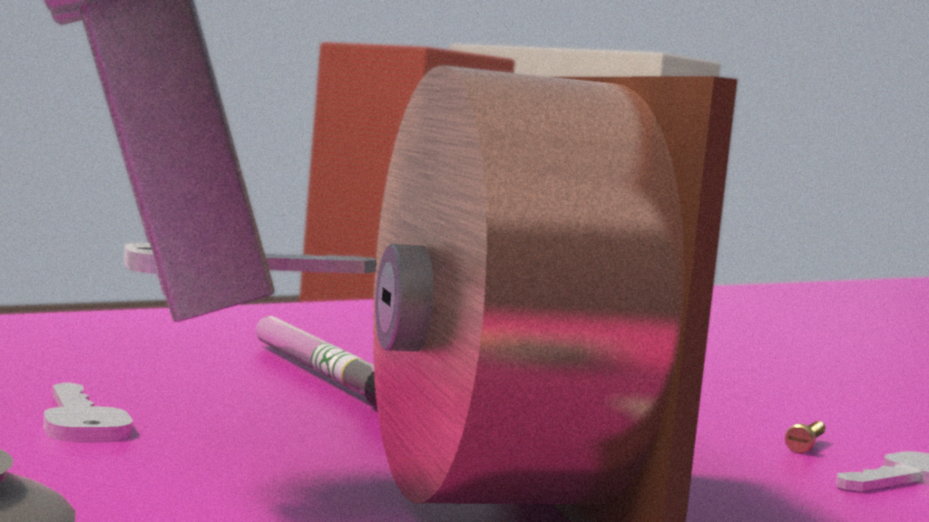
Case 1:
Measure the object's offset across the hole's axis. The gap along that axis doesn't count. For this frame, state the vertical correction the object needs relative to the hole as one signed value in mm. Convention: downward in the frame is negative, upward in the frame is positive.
-6 mm
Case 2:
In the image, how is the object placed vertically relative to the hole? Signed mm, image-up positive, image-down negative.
+6 mm
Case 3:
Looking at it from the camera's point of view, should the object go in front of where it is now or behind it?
behind
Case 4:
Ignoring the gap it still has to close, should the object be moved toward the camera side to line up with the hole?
No
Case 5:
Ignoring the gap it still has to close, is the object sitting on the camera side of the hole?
Yes
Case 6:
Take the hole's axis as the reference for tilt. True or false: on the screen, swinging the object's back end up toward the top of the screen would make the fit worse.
False
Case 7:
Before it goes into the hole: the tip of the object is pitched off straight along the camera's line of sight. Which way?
Away from the lens
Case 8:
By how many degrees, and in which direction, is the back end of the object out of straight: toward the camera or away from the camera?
3°, toward the camera
